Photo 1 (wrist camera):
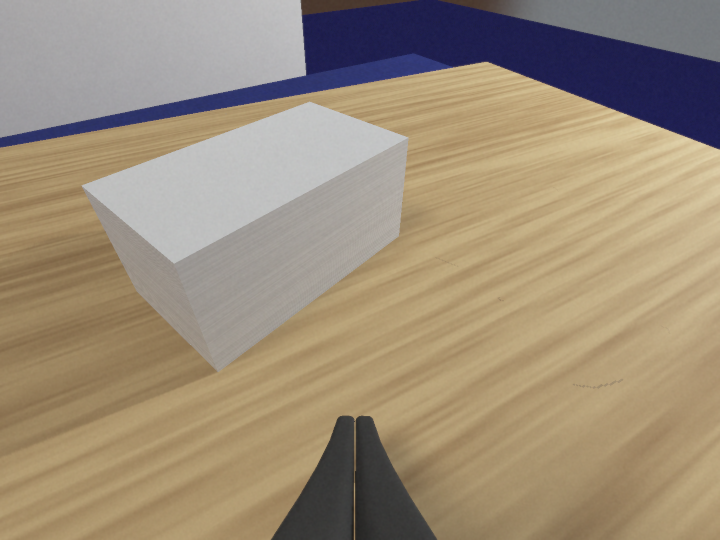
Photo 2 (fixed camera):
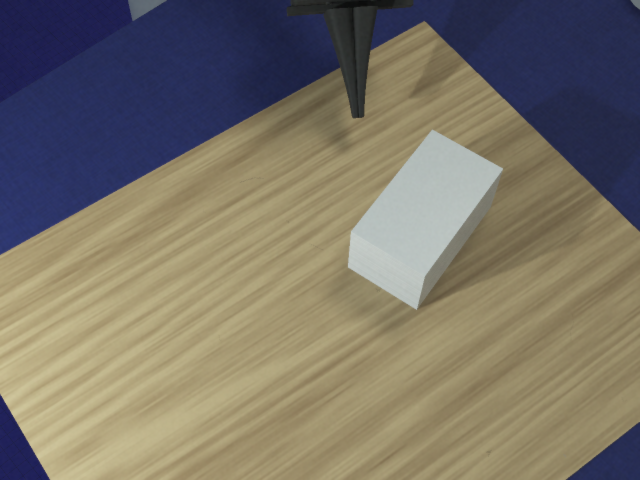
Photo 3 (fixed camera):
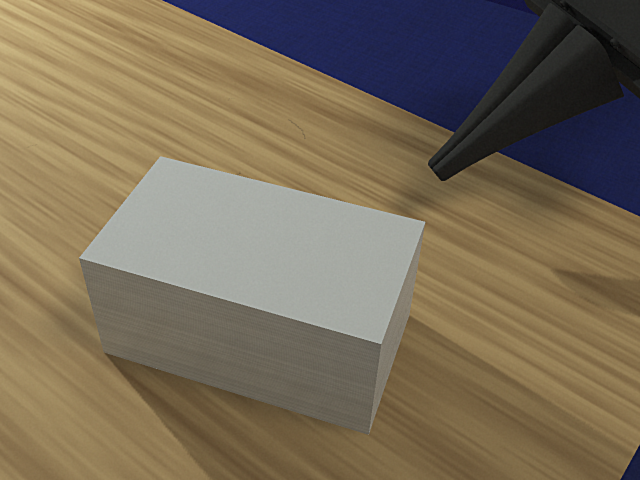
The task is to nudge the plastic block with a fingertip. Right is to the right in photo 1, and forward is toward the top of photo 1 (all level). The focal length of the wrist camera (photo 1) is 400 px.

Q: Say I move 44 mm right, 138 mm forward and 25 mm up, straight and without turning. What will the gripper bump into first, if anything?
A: Nothing

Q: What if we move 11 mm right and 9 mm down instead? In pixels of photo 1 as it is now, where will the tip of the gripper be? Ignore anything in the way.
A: (397, 445)

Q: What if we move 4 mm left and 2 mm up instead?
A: (340, 425)

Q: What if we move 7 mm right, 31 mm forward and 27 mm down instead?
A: (375, 380)
